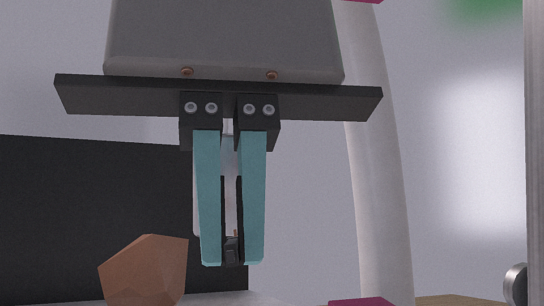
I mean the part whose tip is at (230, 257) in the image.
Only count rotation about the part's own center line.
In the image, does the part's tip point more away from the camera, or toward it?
Toward
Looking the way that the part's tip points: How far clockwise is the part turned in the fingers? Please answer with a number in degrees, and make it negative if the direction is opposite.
7
